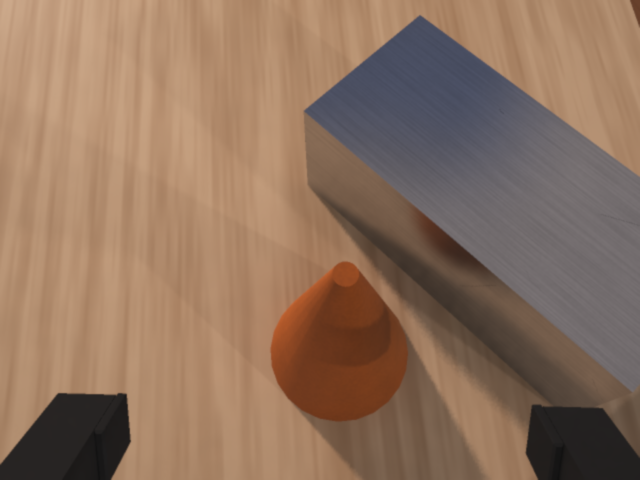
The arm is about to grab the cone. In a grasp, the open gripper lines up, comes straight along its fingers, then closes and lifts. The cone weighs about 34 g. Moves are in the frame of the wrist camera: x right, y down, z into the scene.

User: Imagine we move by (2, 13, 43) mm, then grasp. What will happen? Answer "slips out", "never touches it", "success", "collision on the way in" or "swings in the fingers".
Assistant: never touches it

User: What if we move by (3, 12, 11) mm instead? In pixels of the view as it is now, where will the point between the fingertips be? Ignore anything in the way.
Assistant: (339, 459)

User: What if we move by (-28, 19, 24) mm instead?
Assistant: (213, 473)

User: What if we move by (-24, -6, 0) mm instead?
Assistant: (215, 393)
